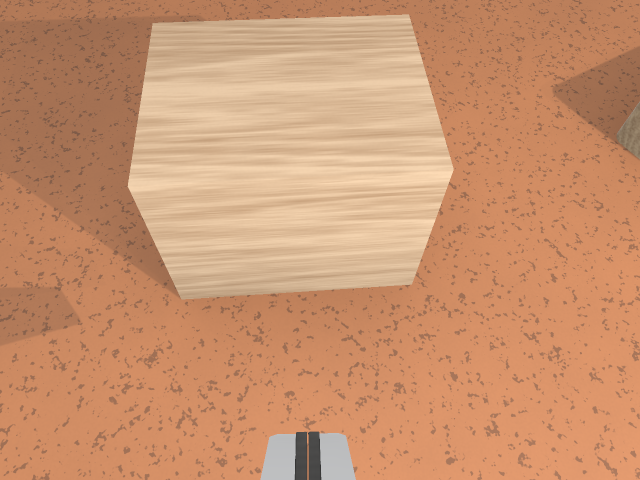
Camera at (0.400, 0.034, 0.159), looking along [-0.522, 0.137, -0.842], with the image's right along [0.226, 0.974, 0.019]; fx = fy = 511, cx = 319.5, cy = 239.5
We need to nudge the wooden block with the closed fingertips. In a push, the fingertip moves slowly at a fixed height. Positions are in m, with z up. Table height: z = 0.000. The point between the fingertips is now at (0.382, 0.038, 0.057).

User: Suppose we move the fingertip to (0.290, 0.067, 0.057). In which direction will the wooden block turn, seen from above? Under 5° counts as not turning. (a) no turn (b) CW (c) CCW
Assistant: c

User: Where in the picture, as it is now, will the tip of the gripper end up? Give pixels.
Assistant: (339, 93)

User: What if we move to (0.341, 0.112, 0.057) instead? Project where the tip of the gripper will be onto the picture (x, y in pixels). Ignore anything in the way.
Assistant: (565, 204)
